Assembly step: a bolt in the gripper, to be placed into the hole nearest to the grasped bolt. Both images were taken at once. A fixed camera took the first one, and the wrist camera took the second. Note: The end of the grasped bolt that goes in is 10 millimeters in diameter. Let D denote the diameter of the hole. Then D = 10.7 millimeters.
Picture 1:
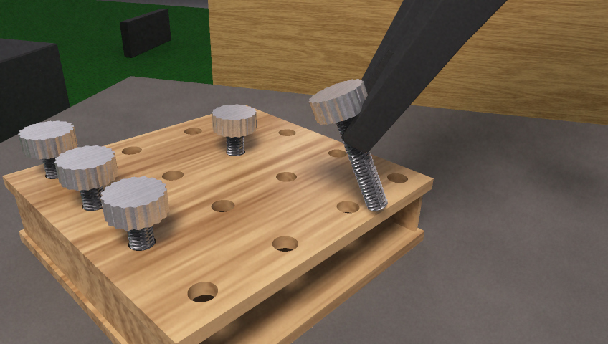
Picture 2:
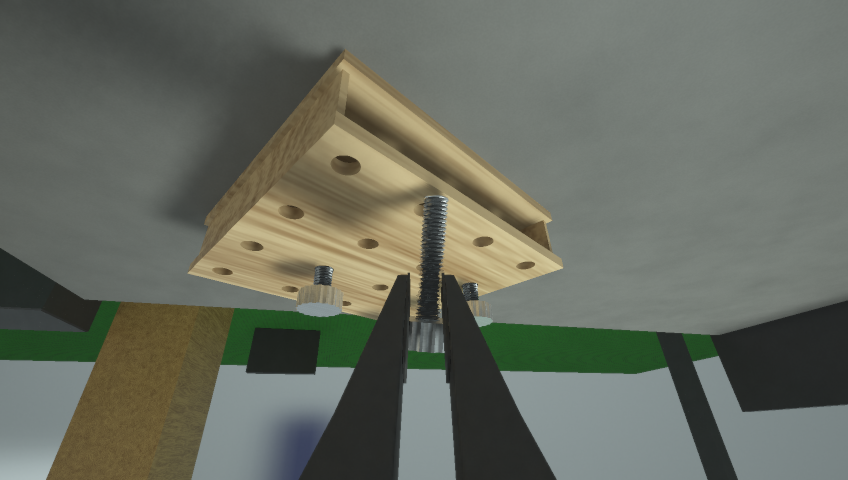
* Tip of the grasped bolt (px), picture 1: (377, 205)
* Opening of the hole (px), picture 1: (348, 206)
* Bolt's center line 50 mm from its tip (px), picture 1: (341, 105)
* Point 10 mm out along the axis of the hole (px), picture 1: (349, 188)
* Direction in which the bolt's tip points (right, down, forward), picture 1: [0.36, 0.86, 0.35]
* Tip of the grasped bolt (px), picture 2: (436, 197)
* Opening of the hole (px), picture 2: (425, 210)
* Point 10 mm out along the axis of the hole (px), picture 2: (426, 230)
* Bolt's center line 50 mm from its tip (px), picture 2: (426, 327)
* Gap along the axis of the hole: 0.31 cm
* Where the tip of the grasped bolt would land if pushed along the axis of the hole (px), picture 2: (436, 191)
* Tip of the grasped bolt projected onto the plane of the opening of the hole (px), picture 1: (377, 211)
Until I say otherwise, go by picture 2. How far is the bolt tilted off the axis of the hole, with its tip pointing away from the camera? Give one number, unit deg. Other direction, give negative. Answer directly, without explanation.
-22.5
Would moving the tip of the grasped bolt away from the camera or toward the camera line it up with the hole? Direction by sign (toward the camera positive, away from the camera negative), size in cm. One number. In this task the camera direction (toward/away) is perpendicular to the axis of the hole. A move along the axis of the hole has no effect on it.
-1.28
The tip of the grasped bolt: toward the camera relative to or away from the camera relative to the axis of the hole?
Toward
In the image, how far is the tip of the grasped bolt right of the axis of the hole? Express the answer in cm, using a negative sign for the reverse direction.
0.45
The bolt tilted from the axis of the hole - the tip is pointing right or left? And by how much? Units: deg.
Right, 6.5°
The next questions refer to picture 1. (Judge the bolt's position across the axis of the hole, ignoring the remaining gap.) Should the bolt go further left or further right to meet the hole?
left
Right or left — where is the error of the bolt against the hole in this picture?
Right
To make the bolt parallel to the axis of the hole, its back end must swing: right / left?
Right
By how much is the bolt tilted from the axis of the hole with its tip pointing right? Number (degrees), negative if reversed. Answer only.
23.3
